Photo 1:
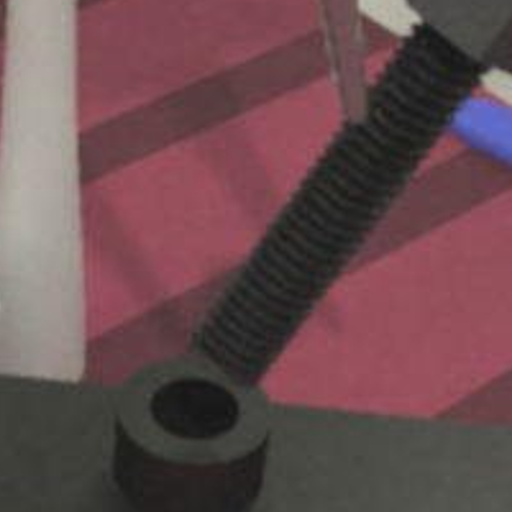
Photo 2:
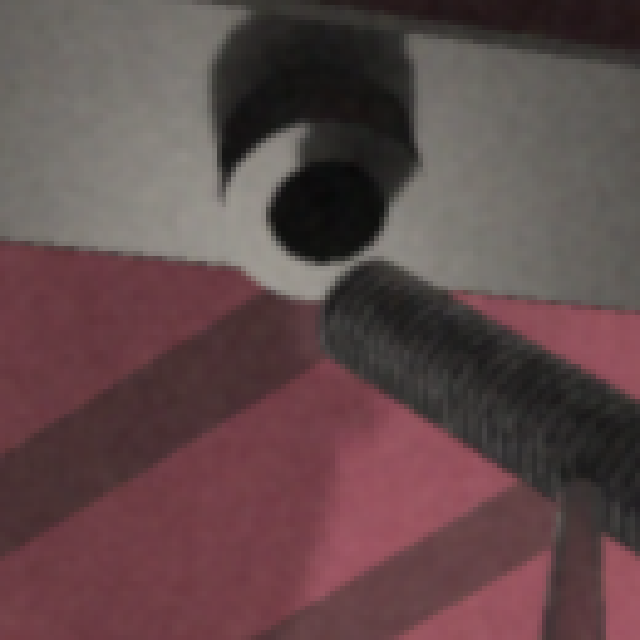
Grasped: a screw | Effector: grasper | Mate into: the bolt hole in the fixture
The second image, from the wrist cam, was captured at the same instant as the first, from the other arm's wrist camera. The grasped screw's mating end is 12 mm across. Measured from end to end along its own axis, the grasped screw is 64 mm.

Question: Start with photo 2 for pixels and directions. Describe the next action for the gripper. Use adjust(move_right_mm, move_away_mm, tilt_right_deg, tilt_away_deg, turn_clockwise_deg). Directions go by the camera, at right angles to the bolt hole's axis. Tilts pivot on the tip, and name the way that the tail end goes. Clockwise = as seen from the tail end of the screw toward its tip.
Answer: adjust(-1.7, -4.4, -30, 4, 0)
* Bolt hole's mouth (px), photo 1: (194, 408)
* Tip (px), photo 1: (222, 361)
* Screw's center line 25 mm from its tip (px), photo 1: (326, 219)
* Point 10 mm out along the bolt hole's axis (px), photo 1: (200, 356)
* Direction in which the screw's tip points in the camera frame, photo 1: [-0.53, 0.74, 0.41]
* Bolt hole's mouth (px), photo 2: (327, 213)
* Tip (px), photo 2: (362, 311)
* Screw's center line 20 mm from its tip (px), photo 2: (486, 385)
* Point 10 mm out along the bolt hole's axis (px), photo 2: (336, 265)
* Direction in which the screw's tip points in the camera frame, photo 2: [-0.63, -0.32, 0.70]
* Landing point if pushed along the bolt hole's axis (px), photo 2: (349, 244)
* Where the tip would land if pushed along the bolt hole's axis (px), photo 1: (214, 427)
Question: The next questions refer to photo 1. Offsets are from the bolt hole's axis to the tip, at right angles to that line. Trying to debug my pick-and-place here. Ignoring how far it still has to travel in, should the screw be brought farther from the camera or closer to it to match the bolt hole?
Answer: Farther
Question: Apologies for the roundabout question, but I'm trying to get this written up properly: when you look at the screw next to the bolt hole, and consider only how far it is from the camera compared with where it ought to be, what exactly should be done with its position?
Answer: Move it farther from the camera
